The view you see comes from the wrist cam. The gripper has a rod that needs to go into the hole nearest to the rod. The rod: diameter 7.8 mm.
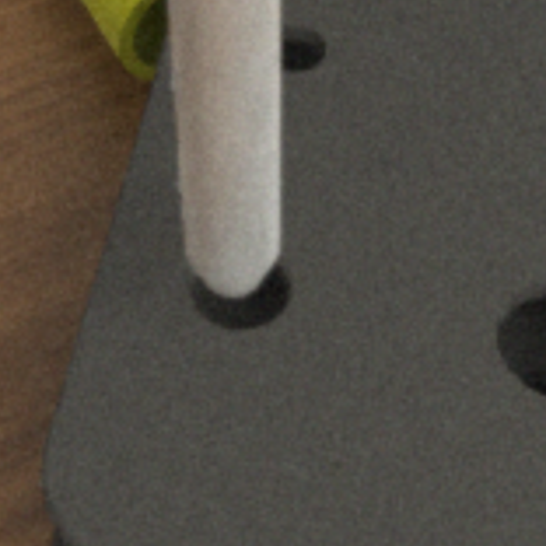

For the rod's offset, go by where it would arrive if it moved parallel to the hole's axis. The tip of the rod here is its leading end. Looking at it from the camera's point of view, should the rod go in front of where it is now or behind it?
behind
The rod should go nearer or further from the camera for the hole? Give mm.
Further, 8.2 mm.
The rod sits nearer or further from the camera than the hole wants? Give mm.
Nearer, 8.2 mm.
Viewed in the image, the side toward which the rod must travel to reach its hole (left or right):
Right
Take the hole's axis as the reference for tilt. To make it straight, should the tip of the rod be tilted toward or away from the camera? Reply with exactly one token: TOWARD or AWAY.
TOWARD
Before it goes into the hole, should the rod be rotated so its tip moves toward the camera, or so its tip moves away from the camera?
It should be rotated so its tip moves toward the camera.
